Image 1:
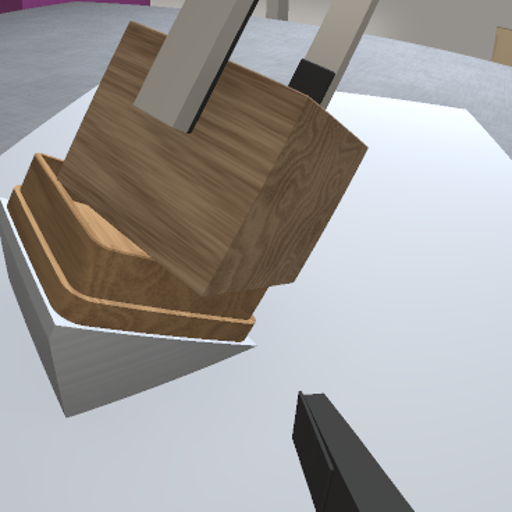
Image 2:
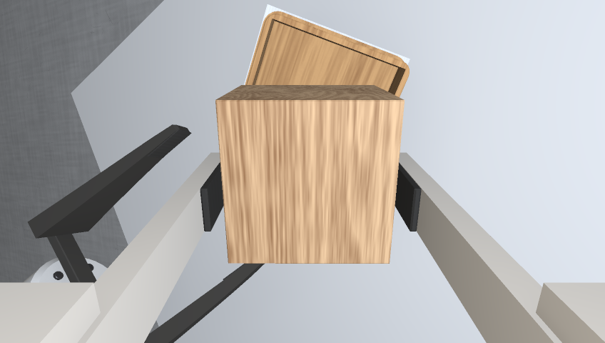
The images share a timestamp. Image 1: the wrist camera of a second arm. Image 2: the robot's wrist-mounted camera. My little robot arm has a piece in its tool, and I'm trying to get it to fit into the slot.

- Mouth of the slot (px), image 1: (149, 215)
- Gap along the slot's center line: 2.0 mm
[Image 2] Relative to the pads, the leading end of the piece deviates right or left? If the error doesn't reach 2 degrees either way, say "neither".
neither
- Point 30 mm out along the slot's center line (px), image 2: (318, 127)
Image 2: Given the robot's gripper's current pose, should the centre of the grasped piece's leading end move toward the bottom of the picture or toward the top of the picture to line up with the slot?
Up
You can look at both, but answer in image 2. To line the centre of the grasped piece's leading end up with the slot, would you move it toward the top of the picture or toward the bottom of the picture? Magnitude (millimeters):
Up, 15.1 mm
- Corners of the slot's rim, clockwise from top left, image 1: (40, 154), (176, 198), (267, 279), (102, 242)
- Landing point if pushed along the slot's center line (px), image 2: (307, 147)
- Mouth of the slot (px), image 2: (315, 112)
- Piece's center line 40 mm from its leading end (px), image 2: (309, 182)
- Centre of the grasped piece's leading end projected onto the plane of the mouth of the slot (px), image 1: (178, 241)
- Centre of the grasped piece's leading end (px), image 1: (181, 235)
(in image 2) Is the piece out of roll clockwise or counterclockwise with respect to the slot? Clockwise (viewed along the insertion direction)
Counterclockwise
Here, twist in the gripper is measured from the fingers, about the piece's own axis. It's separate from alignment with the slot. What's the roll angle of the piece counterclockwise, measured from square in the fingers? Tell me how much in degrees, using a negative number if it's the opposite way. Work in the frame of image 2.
0.0
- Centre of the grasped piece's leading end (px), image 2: (307, 148)
